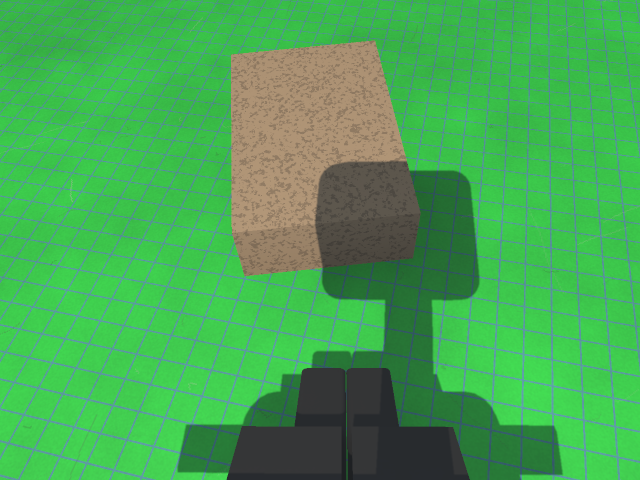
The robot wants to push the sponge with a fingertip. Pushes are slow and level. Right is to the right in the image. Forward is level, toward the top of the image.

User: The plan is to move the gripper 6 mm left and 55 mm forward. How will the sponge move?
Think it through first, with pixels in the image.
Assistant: The push goes from (345, 380) to (324, 224).
In the image, it goes mostly up.
The center of mass is at (315, 148).
The push's line passes through the center of mass.
Pushing up, through the center of mass, slides it with almost no turn.
Answer: It slides along with almost no turn.
